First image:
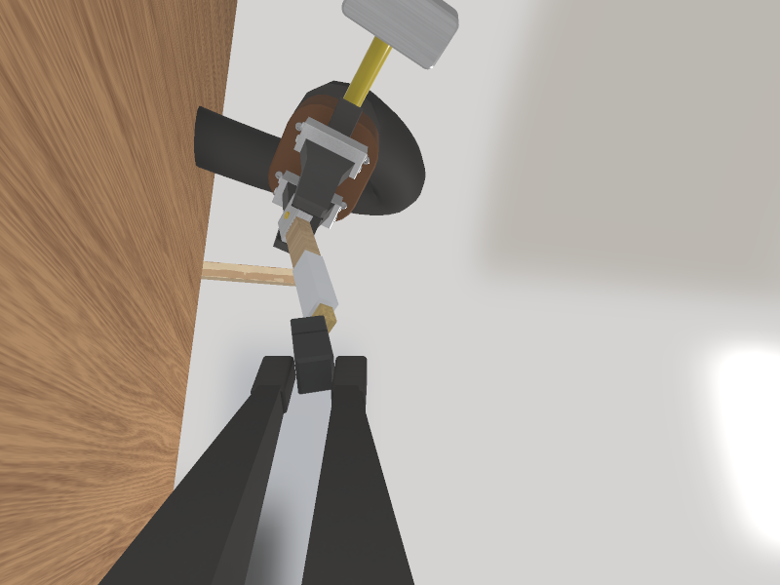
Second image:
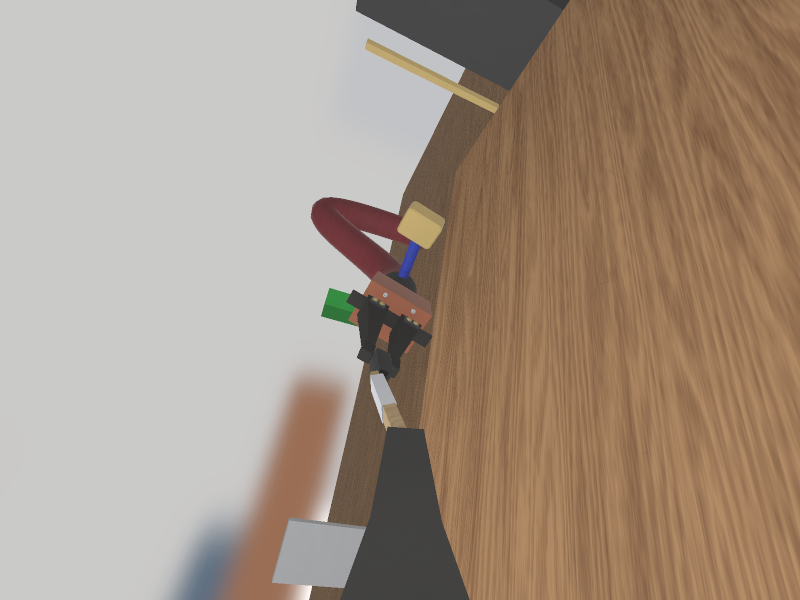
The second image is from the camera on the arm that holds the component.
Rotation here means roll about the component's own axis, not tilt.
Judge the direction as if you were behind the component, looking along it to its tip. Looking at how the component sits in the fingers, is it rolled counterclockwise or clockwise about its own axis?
Counterclockwise
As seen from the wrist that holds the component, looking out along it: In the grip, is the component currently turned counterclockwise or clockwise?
Counterclockwise
